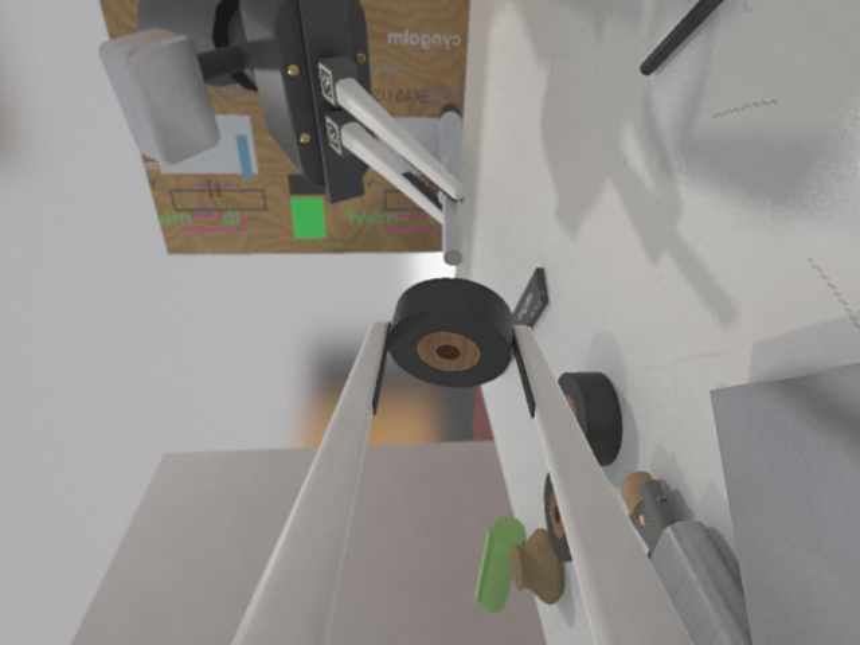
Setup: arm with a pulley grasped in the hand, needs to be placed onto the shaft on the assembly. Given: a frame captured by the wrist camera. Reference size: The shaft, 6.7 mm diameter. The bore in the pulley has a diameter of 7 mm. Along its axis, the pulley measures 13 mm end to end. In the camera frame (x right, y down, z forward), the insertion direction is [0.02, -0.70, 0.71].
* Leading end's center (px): (453, 317)
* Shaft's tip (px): (452, 258)
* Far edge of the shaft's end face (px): (453, 266)
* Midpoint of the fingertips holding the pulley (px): (450, 328)
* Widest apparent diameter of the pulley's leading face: 118 px
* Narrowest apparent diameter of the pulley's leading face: 77 px
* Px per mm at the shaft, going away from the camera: 2.4
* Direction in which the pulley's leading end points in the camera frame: [0.15, -0.75, 0.64]
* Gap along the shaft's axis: 23.7 mm
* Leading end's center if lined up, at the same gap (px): (453, 306)
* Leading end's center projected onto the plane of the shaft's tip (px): (452, 269)

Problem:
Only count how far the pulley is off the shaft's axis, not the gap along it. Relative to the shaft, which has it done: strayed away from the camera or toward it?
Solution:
away

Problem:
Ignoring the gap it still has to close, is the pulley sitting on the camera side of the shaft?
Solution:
No

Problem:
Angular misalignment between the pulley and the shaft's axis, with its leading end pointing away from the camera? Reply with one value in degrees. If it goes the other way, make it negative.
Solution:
-4.7

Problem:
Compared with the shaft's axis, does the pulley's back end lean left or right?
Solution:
Left

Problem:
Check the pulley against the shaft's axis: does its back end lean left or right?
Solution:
Left
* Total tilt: 8.8°
